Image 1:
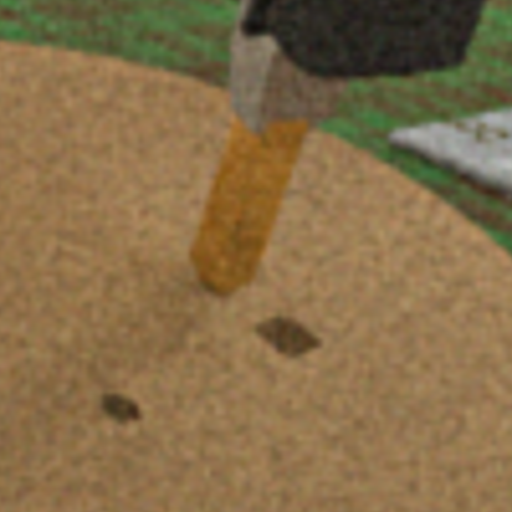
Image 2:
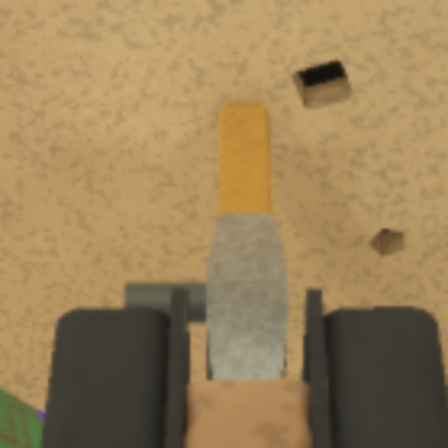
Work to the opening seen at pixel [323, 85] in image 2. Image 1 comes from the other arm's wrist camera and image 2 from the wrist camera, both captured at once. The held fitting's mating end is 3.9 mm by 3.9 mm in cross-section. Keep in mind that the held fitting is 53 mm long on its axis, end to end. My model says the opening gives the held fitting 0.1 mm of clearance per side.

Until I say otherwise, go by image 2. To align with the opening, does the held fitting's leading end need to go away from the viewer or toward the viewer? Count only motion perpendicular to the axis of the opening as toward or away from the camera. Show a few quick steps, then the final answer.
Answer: Image 2: tip at [244, 113], opening at [323, 85]
Image 1: tip at [215, 285], opening at [286, 335]
Let g be the gap along the axis, d the offset away from image 2's camera, and s the offset to the right in image 2
s ≈ -6.4 mm
In image 2 it looks 1.7 mm out along the axis: 0.61 g + 0.79 d + 0.04 s = 1.7
In image 1 it looks 1.8 mm out along the axis: 0.85 g - 0.37 d - 0.39 s = 1.8
Solving: g = 0.2 mm, d = 2.3 mm
So: Toward
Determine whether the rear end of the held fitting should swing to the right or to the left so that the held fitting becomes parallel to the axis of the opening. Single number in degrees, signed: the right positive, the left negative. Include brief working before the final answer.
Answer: Tip at [244, 113]
30 mm back along its center line: [247, 397]
If it were straight, that would be at [247, 397]
The difference has a component of 0.0 px to the right
At about 15.64 px/mm, that's 0.0 / 15.64 = 0.0 mm
Its rear end leans asin(0.0 / 30) = 0° that way
So: 0
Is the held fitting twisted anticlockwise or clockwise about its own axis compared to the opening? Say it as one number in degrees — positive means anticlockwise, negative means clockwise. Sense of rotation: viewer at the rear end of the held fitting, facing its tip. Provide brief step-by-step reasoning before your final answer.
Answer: Across its tip, its midline runs from [230, 113] to [257, 113]
Matched to the opening, that would run from [231, 116] to [256, 109]
So it's rolled about 20° clockwise
So: -20
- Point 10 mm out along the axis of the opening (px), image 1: [326, 224]
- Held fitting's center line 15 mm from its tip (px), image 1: [273, 116]
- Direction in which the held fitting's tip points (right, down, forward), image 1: [-0.20, 0.83, 0.52]
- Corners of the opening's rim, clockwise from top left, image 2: [289, 73], [340, 58], [355, 97], [306, 111]
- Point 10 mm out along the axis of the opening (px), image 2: [330, 166]
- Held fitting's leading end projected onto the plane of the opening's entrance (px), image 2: [244, 111]
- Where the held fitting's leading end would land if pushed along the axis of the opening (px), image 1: [215, 286]
